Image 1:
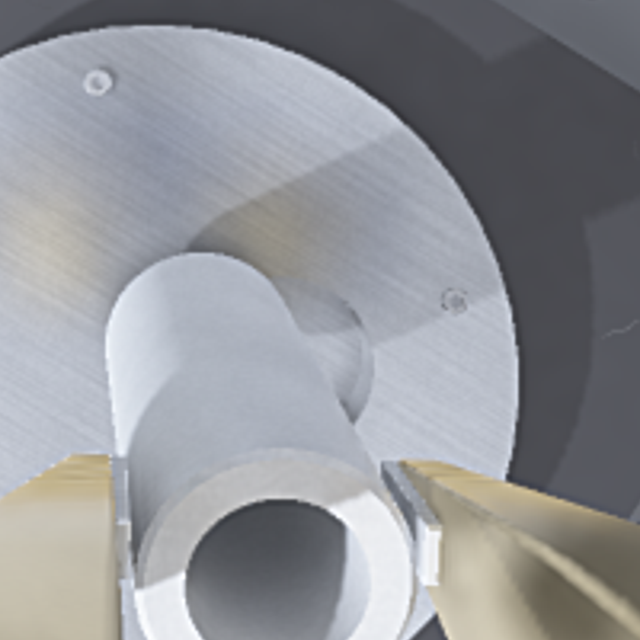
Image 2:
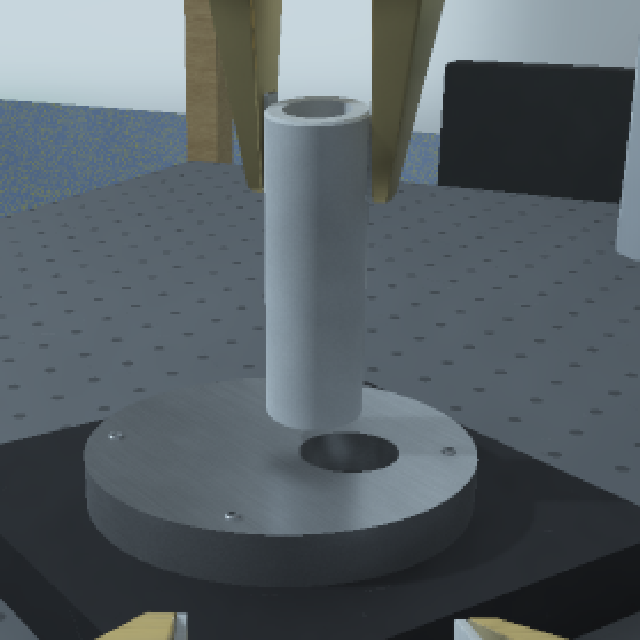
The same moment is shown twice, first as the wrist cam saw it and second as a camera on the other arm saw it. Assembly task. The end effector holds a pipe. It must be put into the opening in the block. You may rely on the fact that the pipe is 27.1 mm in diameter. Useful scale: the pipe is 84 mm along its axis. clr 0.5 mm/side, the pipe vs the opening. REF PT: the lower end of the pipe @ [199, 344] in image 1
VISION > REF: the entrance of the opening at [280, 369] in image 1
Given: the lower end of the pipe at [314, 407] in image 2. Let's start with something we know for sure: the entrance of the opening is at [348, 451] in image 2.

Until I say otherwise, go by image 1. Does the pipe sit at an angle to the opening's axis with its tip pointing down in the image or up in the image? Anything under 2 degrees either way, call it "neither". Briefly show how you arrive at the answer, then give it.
Tip at [199, 344]
50 mm back along its center line: [237, 463]
If it were straight, that would be at [225, 421]
The difference has a component of 42.6 px down in the image
At about 8.53 px/mm, that's 42.6 / 8.53 = 5.0 mm
Its rear end leans asin(5.0 / 50) = 6° that way, so its tip points up in the image
So: Up
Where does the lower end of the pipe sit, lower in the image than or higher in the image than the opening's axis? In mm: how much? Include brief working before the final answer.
Tip at [199, 344], opening at [280, 369]
Gap along the axis ≈ 9.1 mm
Pushed straight in, it lands at [195, 333]
Its miss has a component of 35.6 px up in the image
Scale that way ≈ 6.57 px/mm
Offset = 35.6 / 6.57 = 5.4 mm
So: Higher, 5.4 mm
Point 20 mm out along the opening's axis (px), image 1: [296, 396]
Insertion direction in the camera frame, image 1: [0.01, -0.14, 0.99]
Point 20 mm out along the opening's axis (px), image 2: [351, 384]
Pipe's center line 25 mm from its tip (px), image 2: [315, 326]
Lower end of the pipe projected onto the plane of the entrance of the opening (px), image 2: [313, 437]
